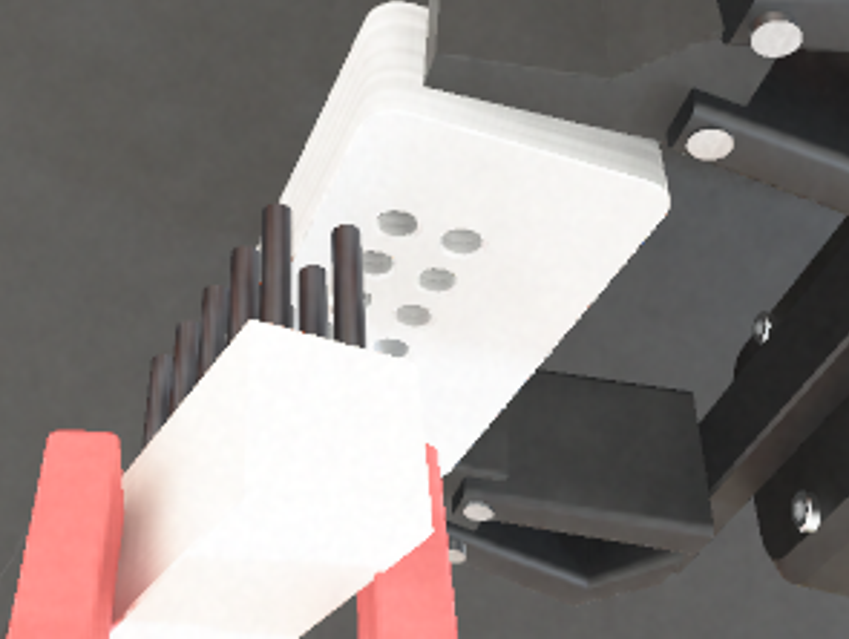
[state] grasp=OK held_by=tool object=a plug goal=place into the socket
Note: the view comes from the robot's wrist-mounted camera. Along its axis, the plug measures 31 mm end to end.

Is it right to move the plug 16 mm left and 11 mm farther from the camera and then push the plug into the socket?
No. That move goes the wrong way. Swing the plug's back end 5° left, pivoting on its leading end. Turn it 9° counterclockwise, as seen from its back end. Move the plug 16 mm right and 11 mm farther from the camera. Then guide it straight in.
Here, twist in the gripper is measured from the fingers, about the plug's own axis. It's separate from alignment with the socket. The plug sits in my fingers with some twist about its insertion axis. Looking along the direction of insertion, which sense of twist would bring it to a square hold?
Counterclockwise
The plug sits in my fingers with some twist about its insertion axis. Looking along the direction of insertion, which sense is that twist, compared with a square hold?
Clockwise
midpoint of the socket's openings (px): [382, 310]
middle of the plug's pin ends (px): [249, 301]
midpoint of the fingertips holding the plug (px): [242, 481]
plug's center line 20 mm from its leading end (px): [242, 480]
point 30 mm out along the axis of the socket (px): [372, 565]
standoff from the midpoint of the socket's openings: 8 mm
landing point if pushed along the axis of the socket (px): [258, 242]
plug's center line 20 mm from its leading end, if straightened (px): [223, 477]
